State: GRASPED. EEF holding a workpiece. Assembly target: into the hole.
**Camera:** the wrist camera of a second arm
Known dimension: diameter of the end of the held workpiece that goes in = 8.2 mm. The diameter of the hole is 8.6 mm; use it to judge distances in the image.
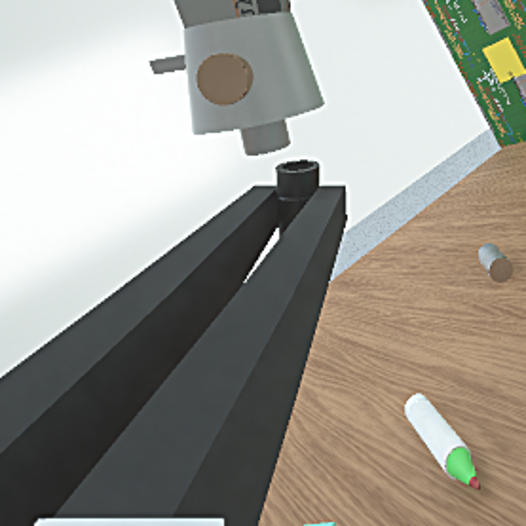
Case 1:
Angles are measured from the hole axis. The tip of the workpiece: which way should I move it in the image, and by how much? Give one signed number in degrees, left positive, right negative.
9°

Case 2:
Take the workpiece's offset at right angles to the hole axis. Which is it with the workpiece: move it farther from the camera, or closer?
Move it farther from the camera, 49.7 mm.

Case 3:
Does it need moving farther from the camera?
Yes.

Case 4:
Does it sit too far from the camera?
No.

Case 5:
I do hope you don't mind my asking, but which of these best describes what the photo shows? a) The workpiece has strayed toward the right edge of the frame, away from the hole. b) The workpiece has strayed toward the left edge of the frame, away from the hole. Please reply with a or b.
b

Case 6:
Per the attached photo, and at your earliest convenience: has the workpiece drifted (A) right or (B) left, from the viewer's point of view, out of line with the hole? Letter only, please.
B
